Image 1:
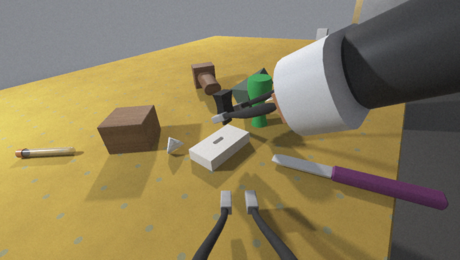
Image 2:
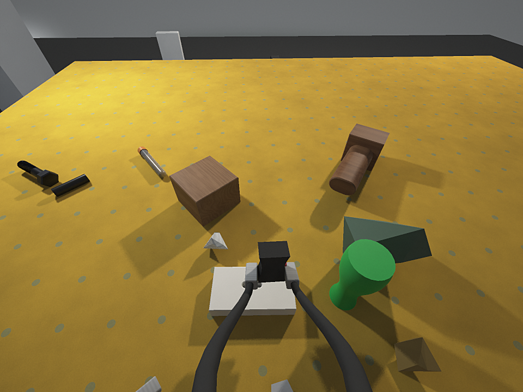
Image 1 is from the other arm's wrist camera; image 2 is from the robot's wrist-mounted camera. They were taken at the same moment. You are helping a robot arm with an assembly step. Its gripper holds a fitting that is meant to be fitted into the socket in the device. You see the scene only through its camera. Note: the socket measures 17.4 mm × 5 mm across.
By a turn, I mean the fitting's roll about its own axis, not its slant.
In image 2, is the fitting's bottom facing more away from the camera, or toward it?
away

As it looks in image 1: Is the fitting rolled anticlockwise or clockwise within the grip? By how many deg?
anticlockwise, 3.7 degrees
